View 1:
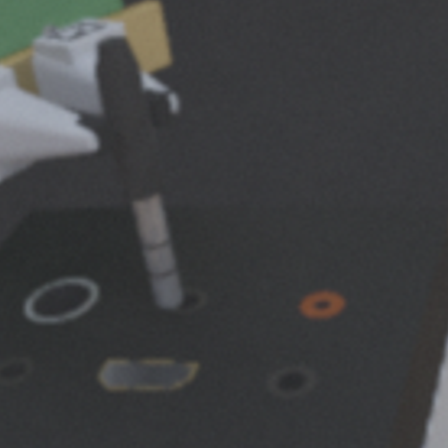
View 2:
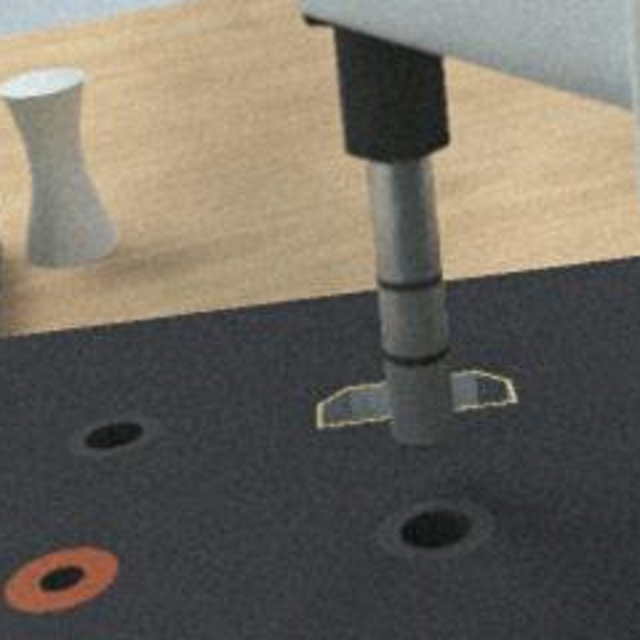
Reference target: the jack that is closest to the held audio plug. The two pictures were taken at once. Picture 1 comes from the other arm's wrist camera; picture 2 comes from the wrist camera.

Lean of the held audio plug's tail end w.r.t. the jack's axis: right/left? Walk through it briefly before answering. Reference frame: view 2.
Tip at (424, 438)
30 mm back along its center line: (397, 144)
If it were straight, that would be at (388, 141)
The difference has a component of 8.5 px right
At about 10.51 px/mm, that's 8.5 / 10.51 = 0.8 mm
Its tail end leans asin(0.8 / 30) = 2° that way, so its tip points left
Final answer: right

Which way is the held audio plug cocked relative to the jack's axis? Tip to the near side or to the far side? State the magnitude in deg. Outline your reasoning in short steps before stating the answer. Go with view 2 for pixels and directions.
Tip at (424, 438)
30 mm back along its center line: (397, 144)
If it were straight, that would be at (388, 141)
The difference has a component of 3.6 px to the near side
At about 2.39 px/mm, that's 3.6 / 2.39 = 1.5 mm
Its tail end leans asin(1.5 / 30) = 3° that way, so its tip points to the far side
Final answer: far side, 3°

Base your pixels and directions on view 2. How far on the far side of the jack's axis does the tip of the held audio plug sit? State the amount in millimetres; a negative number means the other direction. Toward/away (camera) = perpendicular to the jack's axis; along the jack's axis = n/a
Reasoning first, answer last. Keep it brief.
View 2: tip at (424, 438), jack at (435, 529)
View 1: tip at (170, 303), jack at (185, 301)
Let g be the gap along the axis, d the offset away from view 2's camera, and s the offset to the right in view 2
s ≈ 0.0 mm
In view 2 it looks 8.4 mm out along the axis: 0.88 g + 0.48 d = 8.4
In view 1 it looks 0.4 mm out along the axis: 0.85 g - 0.47 d + 0.24 s = 0.4
Solving: g = 5.0 mm, d = 8.3 mm
Final answer: 8.3

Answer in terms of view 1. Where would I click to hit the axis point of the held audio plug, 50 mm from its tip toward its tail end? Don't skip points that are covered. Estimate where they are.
(125, 109)

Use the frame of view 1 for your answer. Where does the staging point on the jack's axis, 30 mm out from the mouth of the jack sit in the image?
(162, 195)

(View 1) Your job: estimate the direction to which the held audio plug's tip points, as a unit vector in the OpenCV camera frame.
[0.11, 0.77, 0.63]

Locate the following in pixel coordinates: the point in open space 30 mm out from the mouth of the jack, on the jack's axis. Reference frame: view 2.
(397, 216)

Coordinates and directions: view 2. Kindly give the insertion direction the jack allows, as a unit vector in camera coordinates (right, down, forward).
[0.12, 0.99, 0.12]

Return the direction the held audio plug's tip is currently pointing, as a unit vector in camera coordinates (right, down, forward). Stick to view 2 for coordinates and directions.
[0.09, 0.98, 0.17]

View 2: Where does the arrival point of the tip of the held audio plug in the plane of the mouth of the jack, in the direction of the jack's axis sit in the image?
(430, 486)

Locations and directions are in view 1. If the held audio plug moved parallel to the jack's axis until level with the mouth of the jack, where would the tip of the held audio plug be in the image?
(174, 320)

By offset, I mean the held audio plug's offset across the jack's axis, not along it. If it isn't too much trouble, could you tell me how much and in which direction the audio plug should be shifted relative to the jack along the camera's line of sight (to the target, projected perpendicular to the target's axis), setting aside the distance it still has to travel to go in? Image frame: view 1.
7.4 mm away from the camera

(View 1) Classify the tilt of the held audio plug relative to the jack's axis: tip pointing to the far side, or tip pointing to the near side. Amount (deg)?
near side, 3°

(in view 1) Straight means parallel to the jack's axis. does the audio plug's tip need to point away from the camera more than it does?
yes
